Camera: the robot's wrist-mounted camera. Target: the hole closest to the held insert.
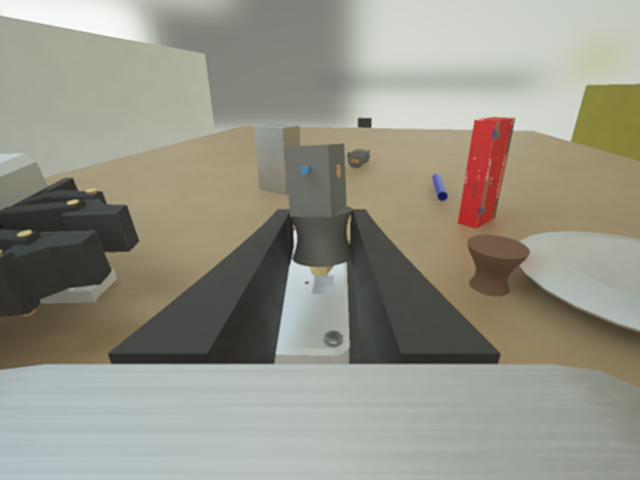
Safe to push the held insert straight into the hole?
No. Swing the held insert's rear end 3° to the right and 8° nearer to the camera, pivoting on its tip. Roll it 14° anticlockwise, as seen from its rear end. Move the held insert 8 mm further from the camera. Then slide it straight in.
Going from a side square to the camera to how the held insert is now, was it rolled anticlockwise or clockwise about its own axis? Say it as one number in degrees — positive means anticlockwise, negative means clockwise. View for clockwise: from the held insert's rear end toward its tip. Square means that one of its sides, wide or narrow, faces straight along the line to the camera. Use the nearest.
-18
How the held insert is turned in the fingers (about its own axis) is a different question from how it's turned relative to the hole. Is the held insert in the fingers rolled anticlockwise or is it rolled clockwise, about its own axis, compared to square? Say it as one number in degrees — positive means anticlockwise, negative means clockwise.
-16
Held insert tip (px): (323, 270)
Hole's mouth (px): (324, 283)
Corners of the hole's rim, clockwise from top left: (315, 274), (334, 274), (333, 293), (313, 293)
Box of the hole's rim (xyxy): [313, 274, 334, 293]
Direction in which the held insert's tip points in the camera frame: [0.05, 0.96, 0.26]
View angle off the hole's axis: 59°
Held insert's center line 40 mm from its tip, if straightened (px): (323, 173)
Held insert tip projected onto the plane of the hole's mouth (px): (324, 293)
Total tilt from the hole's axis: 9°
